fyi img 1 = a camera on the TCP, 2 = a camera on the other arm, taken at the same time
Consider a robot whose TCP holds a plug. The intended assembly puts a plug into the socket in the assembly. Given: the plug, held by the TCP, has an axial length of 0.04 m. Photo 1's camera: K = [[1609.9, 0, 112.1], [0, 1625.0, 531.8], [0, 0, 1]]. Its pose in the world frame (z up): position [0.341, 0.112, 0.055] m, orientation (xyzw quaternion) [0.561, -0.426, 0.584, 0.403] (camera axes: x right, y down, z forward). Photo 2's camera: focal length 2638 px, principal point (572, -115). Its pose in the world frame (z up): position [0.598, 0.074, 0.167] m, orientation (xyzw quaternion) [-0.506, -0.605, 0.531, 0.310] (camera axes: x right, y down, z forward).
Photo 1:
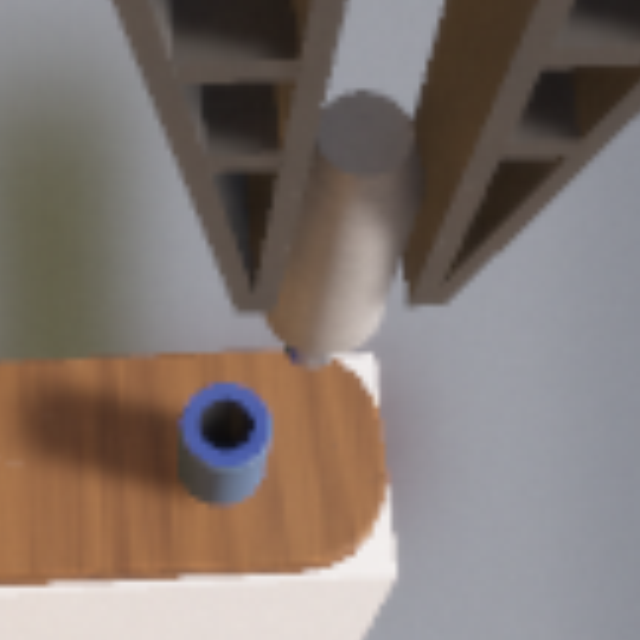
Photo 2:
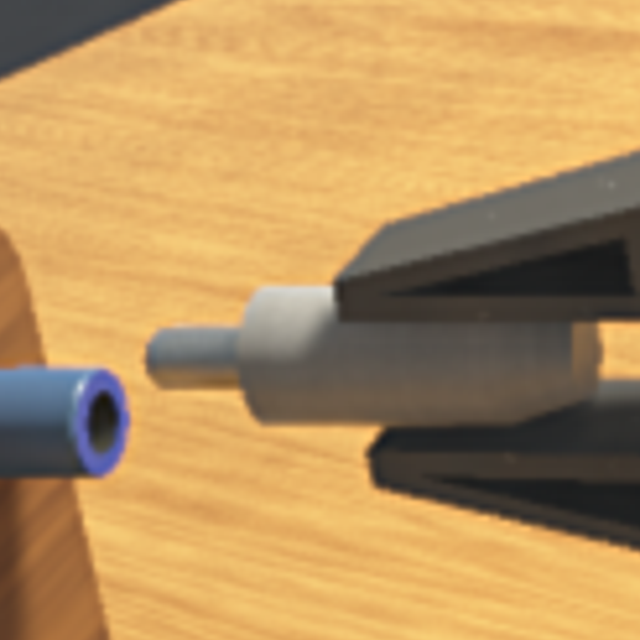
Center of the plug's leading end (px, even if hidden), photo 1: (309, 347)
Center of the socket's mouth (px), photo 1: (226, 424)
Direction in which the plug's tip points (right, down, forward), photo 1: [0.01, 0.31, 0.95]
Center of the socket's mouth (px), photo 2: (102, 422)
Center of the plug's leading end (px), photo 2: (154, 358)
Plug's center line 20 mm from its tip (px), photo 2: (363, 354)
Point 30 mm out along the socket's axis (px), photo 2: (406, 419)
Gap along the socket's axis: 9.4 mm
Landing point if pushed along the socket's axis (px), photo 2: (61, 360)
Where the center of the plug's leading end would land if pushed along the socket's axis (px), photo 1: (300, 384)
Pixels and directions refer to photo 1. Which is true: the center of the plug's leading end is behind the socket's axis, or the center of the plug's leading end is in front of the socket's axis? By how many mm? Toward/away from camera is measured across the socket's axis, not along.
Behind, 6.4 mm
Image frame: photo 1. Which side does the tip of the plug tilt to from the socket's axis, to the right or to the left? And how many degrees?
0°
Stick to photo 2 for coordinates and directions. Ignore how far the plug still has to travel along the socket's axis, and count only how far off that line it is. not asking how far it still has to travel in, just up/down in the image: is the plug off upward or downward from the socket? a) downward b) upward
b
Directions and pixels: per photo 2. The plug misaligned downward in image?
No
